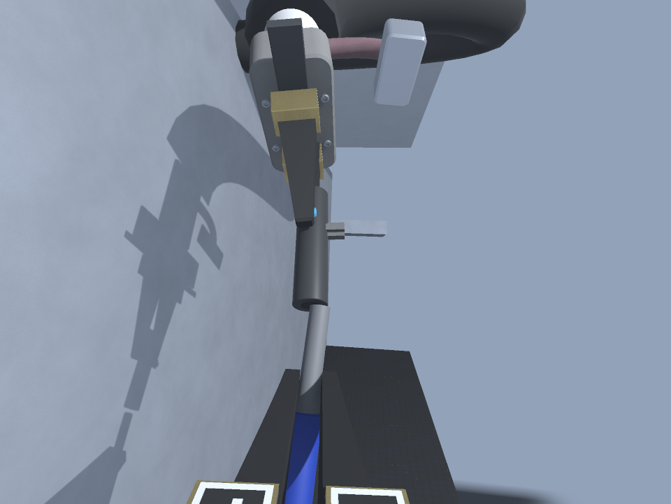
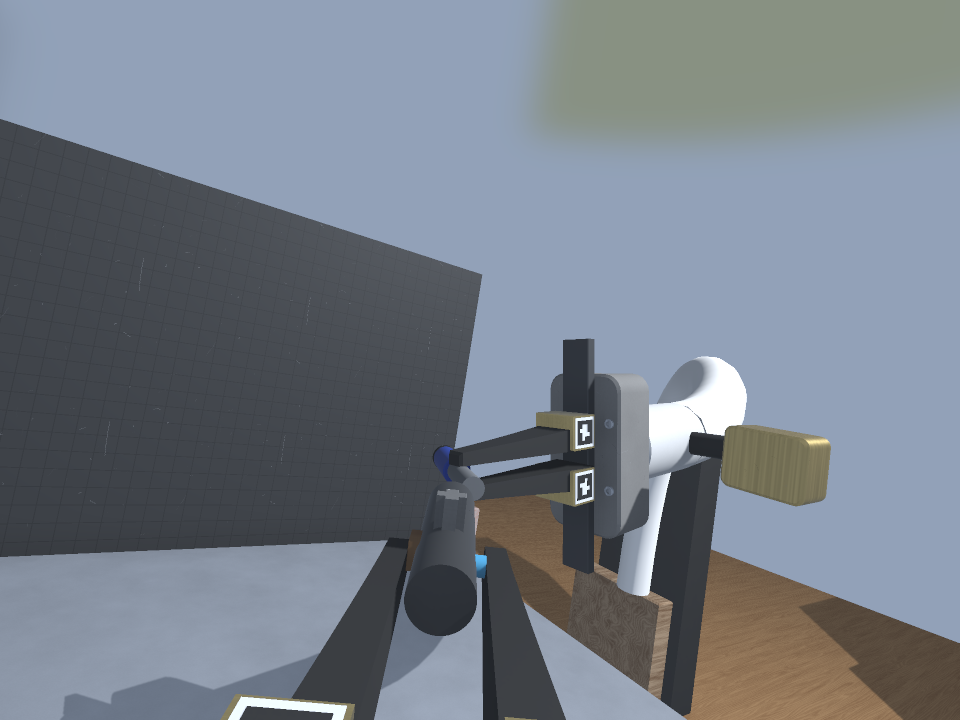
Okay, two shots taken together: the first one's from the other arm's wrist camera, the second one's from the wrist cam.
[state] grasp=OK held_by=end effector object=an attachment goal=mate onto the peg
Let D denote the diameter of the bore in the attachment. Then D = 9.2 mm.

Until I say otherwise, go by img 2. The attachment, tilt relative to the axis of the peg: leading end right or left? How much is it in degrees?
9° right
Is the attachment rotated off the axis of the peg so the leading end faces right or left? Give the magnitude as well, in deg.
9° right
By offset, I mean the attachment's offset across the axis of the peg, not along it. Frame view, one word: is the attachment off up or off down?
down
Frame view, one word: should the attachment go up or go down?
up
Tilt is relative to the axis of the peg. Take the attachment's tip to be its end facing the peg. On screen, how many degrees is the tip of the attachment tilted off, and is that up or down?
6°, up
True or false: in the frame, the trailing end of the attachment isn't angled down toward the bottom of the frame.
False
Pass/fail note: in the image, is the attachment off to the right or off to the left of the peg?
Off to the left
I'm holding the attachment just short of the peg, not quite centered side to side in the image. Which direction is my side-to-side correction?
Rightward.
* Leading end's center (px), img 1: [310, 305]
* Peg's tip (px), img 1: [320, 306]
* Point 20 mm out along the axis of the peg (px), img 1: [325, 263]
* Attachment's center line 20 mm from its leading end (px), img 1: [311, 266]
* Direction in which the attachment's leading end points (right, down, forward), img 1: [0.01, 0.86, -0.51]
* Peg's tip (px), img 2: [473, 488]
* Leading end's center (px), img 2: [451, 503]
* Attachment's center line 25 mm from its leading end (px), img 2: [448, 531]
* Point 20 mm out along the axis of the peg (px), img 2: [483, 500]
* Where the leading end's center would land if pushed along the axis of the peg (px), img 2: [450, 502]
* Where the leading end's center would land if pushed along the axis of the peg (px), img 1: [309, 309]
